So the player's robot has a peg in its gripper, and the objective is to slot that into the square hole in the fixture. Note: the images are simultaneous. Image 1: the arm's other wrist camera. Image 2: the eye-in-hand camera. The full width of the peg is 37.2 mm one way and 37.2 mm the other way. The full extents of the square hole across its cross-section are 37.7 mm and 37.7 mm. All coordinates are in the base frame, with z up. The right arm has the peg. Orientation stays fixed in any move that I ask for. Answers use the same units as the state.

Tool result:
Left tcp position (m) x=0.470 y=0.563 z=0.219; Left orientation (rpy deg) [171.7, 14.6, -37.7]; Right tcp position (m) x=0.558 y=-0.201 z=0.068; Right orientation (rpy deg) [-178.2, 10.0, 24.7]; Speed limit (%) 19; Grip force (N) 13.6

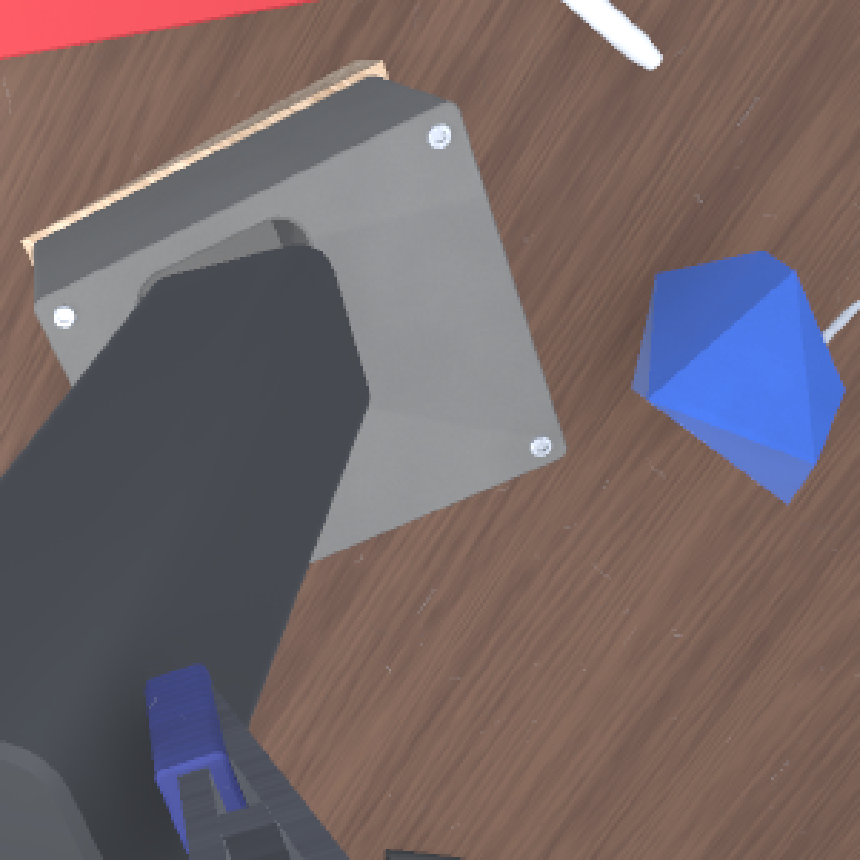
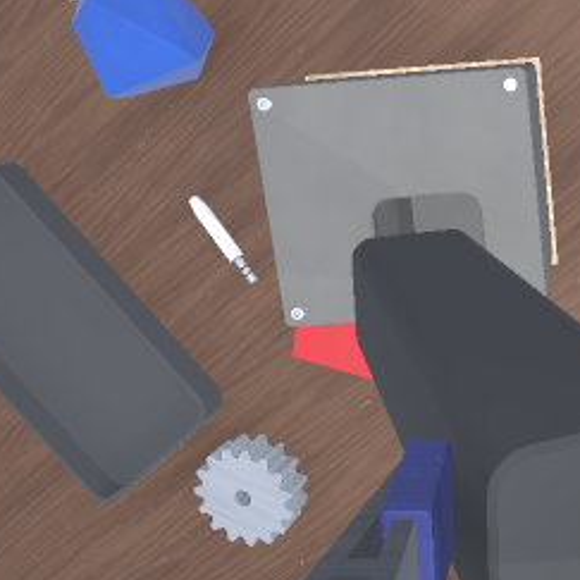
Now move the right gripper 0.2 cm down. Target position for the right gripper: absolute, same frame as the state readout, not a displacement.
x=0.558 y=-0.201 z=0.066
